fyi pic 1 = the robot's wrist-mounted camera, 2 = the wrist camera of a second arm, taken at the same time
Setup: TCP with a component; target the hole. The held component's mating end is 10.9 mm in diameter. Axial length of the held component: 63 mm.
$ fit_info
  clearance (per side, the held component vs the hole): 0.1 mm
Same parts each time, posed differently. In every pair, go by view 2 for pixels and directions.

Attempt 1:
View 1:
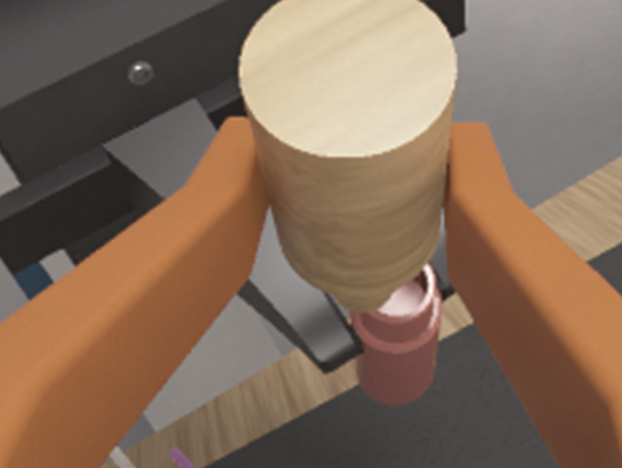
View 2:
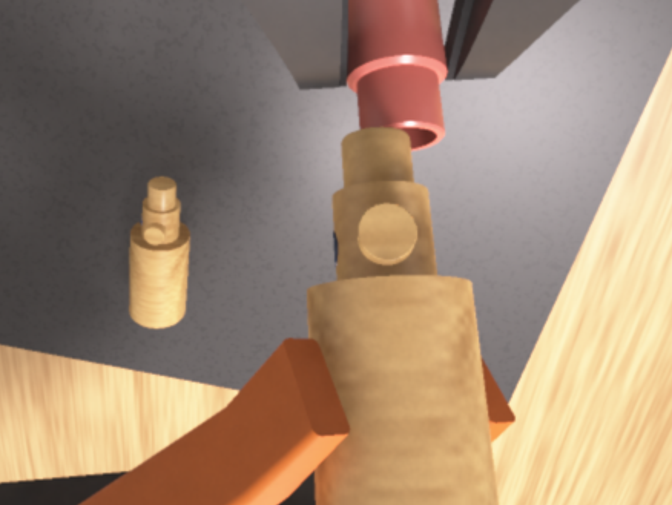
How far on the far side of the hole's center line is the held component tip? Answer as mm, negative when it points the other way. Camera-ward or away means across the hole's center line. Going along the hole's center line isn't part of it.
-3.4

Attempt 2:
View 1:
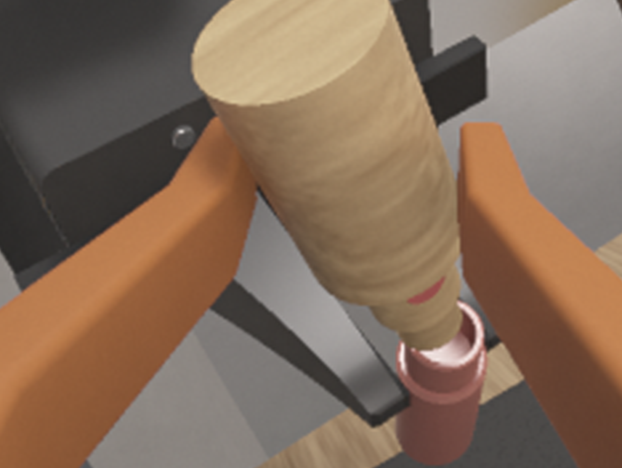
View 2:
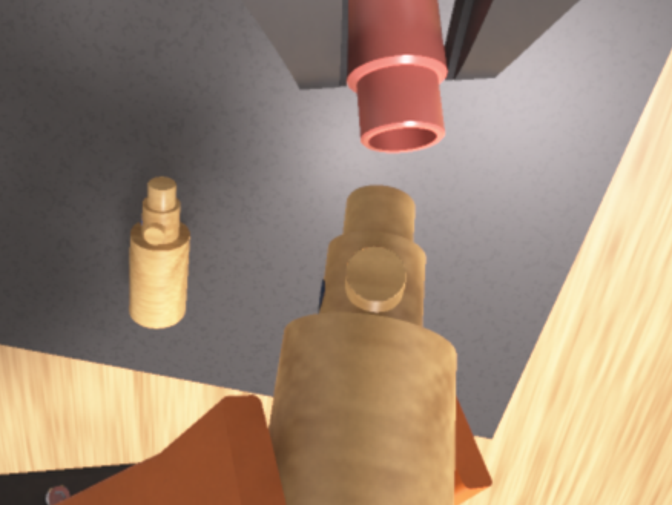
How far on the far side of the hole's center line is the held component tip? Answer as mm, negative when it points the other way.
+0.4

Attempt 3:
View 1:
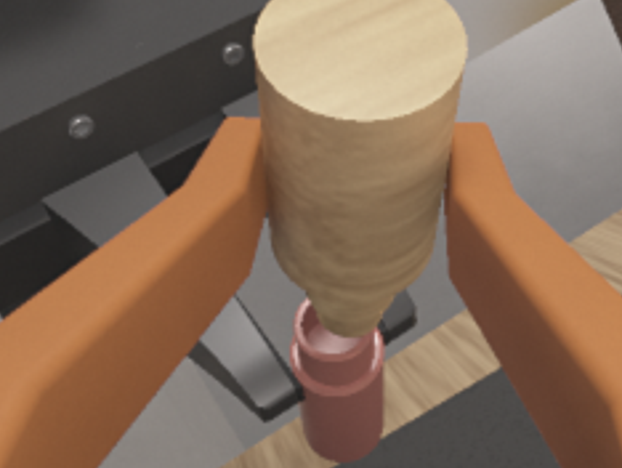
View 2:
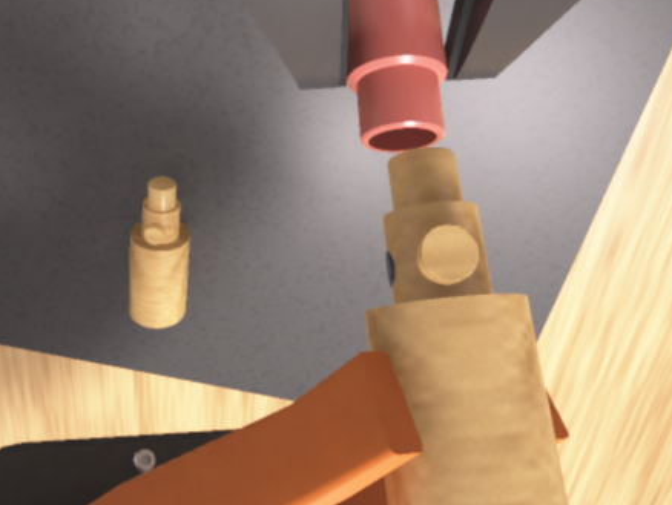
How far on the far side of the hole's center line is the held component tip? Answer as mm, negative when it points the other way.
+1.2

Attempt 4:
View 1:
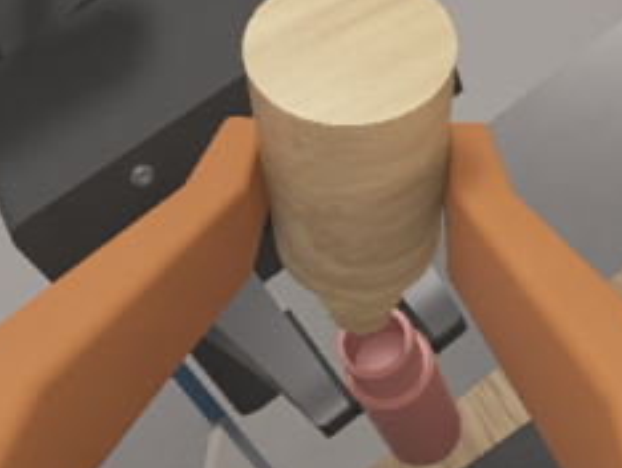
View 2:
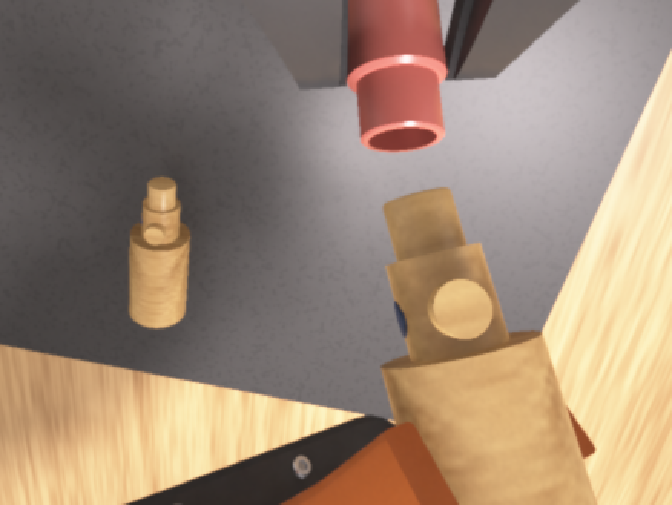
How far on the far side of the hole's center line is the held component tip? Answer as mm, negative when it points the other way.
-1.0
